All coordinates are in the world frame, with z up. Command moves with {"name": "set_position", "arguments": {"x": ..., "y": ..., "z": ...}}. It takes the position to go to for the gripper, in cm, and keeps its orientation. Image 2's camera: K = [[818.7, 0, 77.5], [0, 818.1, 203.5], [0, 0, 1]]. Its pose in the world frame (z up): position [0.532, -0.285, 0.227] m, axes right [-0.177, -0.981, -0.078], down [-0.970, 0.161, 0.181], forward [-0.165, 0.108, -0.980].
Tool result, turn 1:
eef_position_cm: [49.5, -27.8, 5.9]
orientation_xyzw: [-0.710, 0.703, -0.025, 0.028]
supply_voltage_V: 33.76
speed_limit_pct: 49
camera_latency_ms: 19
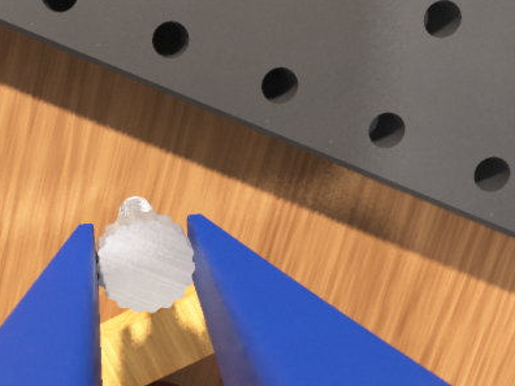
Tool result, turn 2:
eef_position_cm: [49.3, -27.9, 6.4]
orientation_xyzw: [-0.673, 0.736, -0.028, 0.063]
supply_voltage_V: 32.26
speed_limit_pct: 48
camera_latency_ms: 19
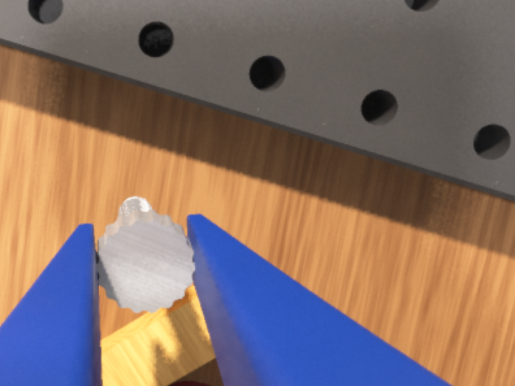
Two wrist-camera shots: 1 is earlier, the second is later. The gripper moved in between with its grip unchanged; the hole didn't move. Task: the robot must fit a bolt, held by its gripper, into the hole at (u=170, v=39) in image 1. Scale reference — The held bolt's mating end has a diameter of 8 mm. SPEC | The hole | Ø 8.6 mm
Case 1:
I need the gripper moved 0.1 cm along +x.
{"name": "set_position", "arguments": {"x": 49.4, "y": -27.9, "z": 6.4}}
